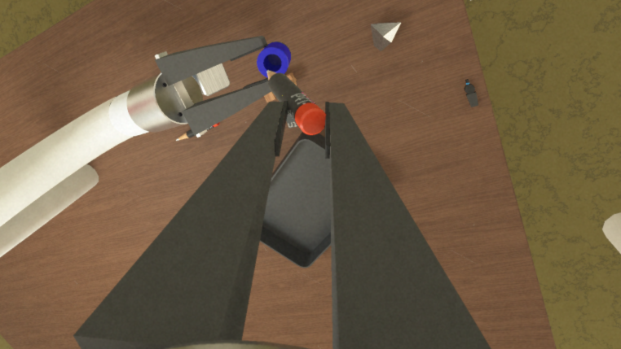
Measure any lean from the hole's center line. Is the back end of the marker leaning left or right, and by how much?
Right, 22°
